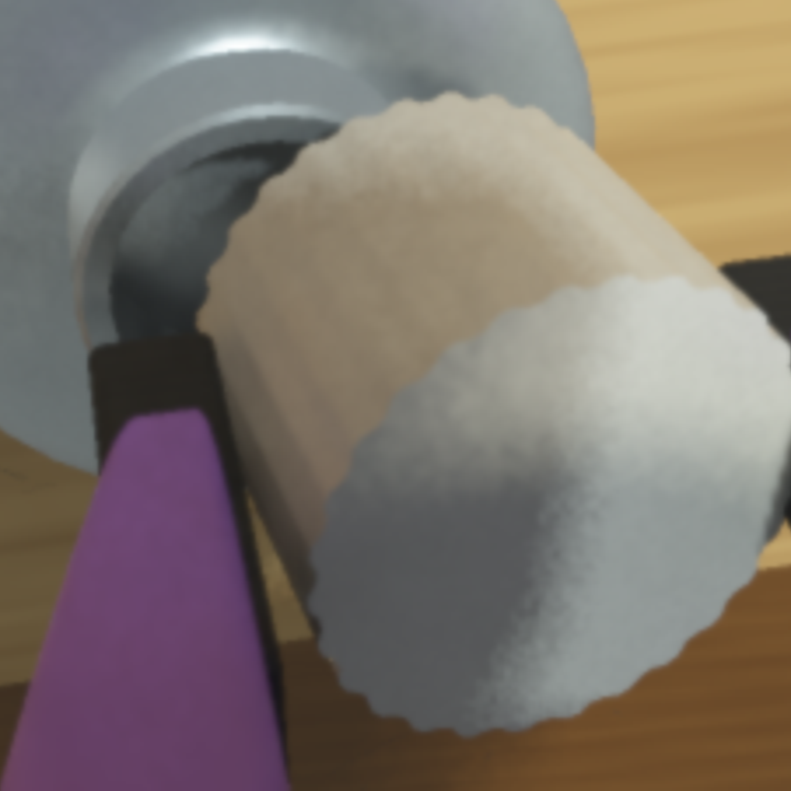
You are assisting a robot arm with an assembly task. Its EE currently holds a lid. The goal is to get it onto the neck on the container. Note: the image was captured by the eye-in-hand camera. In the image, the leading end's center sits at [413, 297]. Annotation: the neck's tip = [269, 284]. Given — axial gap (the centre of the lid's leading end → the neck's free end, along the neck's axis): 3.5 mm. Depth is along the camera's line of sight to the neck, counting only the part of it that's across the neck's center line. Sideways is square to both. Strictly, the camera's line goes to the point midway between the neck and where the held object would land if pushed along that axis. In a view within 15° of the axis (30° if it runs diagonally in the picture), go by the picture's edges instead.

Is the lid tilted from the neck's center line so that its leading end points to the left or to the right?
Left
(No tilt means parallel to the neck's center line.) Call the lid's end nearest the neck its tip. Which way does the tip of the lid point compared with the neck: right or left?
Left
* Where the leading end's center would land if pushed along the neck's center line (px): [400, 269]
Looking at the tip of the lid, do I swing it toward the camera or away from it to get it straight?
Away
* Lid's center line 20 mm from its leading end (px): [559, 503]
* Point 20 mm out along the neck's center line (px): [327, 477]
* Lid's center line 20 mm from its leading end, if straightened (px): [505, 499]
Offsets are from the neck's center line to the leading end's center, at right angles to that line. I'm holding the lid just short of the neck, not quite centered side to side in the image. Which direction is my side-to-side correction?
Leftward.
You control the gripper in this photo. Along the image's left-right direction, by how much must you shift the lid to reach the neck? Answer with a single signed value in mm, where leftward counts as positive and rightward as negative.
+10.1 mm
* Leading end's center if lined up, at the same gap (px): [277, 313]
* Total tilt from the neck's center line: 11°
